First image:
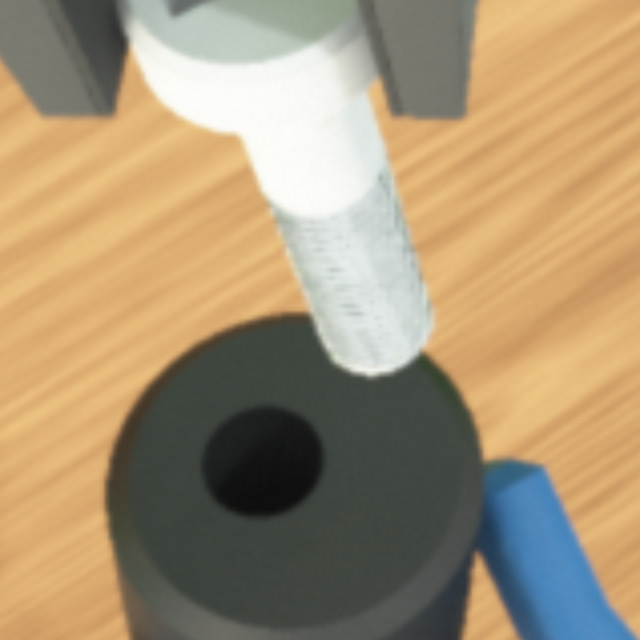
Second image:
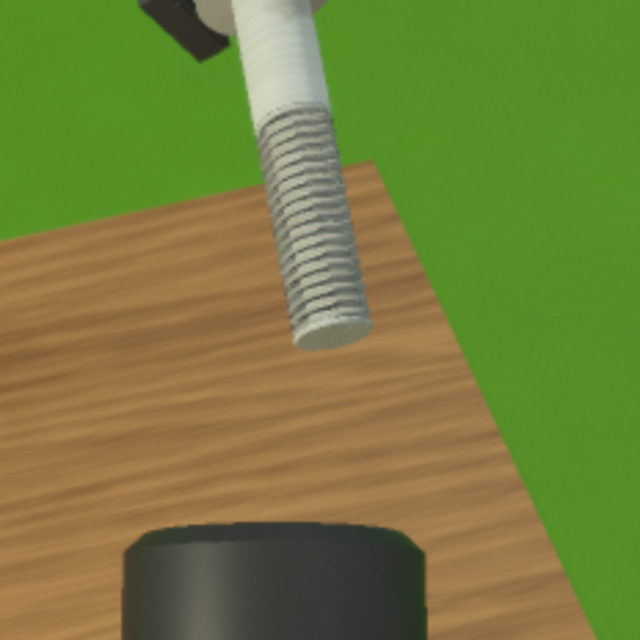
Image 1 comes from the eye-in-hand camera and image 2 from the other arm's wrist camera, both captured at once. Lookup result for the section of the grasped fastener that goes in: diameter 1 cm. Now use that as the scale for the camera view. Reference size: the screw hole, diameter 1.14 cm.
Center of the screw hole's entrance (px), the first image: (263, 461)
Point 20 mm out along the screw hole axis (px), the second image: (247, 378)

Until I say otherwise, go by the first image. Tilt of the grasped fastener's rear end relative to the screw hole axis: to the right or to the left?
Left

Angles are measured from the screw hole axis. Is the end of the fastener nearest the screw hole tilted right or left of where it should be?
right

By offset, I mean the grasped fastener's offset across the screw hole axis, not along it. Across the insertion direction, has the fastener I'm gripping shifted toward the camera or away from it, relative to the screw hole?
It has shifted away from the camera.

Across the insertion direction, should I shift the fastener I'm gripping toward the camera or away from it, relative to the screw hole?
I should shift it toward the camera.
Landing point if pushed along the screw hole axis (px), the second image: (335, 536)
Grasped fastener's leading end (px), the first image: (378, 324)

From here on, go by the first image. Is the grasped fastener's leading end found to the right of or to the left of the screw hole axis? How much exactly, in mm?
Right, 10.3 mm

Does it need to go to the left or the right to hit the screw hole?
left
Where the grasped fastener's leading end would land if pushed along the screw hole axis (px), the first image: (373, 439)
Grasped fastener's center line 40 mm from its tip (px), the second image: (278, 46)
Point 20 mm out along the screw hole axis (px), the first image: (258, 369)
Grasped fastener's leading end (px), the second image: (333, 336)
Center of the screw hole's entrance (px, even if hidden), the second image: (247, 538)
